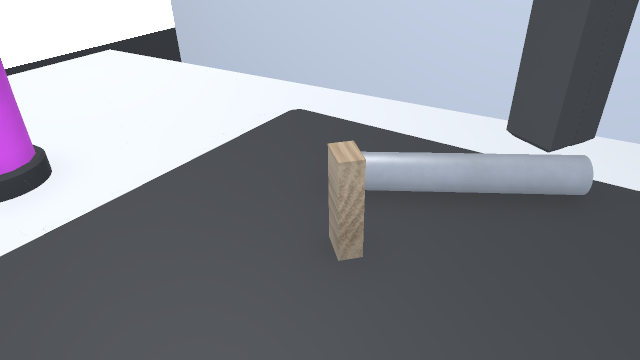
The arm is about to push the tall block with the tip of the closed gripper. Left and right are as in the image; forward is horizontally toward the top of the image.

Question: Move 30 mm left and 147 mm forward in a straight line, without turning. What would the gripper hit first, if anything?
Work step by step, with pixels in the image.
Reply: Path of the gripper's tip: (547, 139) to (385, 33)
Height above the table: 158 mm to 158 mm
Nothing is in the way.
Answer: Nothing
